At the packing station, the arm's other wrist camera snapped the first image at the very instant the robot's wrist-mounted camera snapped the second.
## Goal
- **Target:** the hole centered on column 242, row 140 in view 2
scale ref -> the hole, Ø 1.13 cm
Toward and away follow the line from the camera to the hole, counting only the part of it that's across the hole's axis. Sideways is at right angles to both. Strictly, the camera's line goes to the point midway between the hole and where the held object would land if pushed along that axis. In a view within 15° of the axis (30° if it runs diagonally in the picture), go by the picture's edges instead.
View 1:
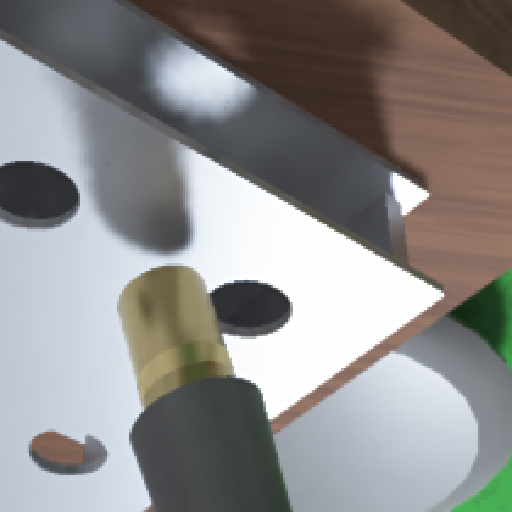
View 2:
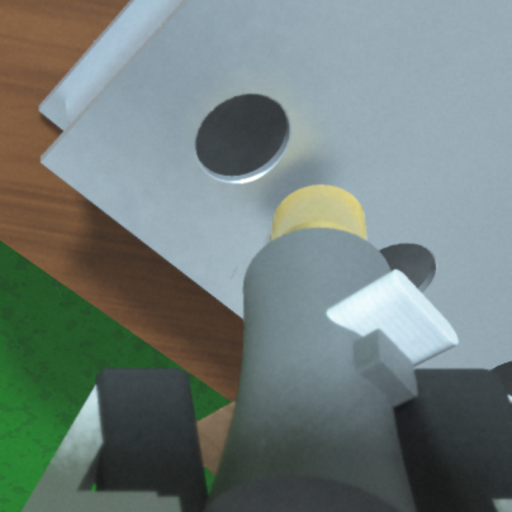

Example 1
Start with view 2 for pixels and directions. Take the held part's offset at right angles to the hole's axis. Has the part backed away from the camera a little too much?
Yes
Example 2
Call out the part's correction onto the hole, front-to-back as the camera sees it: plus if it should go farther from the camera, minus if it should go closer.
-13 mm
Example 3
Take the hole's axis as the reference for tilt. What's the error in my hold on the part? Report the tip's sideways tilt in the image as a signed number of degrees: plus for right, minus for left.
13°
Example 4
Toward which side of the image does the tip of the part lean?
Right
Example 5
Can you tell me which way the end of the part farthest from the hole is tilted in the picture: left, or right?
Left
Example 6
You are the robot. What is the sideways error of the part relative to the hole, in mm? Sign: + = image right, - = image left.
+3 mm
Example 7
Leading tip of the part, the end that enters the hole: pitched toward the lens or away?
Away
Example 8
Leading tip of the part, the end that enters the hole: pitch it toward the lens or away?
Toward the lens
